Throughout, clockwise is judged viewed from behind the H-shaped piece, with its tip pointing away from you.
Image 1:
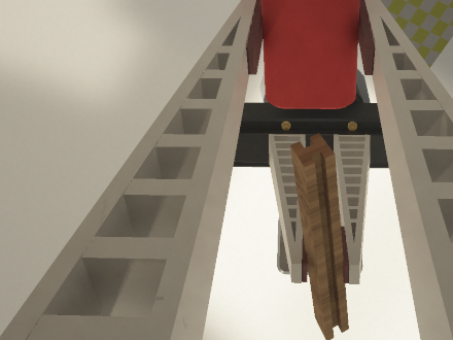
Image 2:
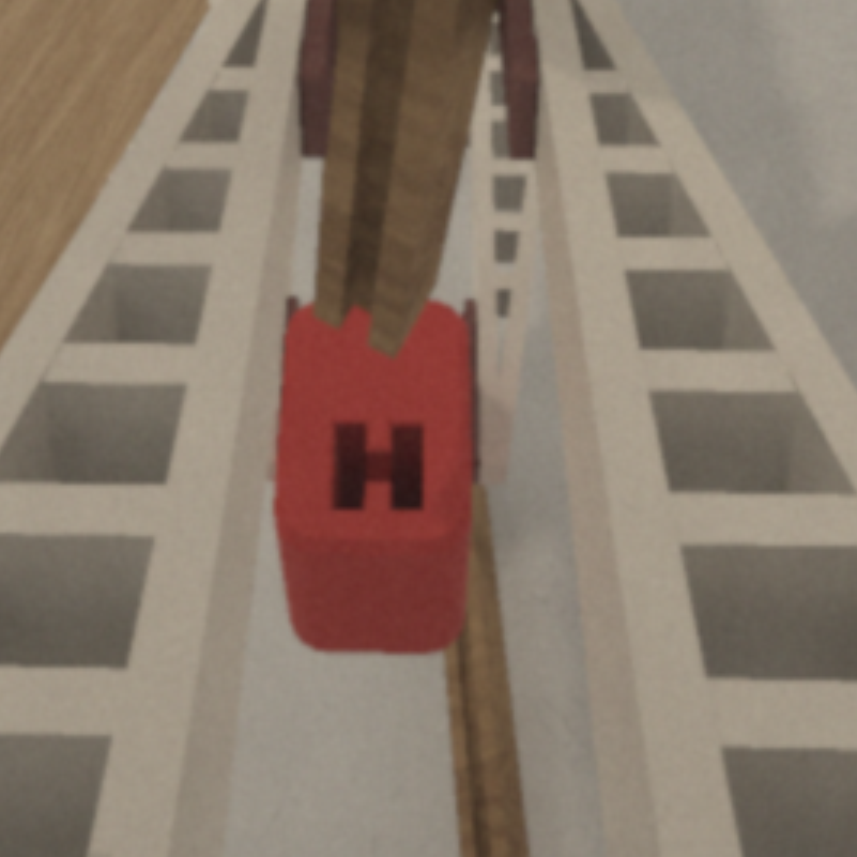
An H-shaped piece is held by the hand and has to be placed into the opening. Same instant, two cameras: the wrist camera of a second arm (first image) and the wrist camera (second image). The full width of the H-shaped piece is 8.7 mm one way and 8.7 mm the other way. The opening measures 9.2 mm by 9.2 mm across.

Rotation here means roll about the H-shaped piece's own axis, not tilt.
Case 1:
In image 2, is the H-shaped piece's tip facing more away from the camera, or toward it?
Away

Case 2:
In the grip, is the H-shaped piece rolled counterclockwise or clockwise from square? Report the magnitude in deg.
26.9° clockwise
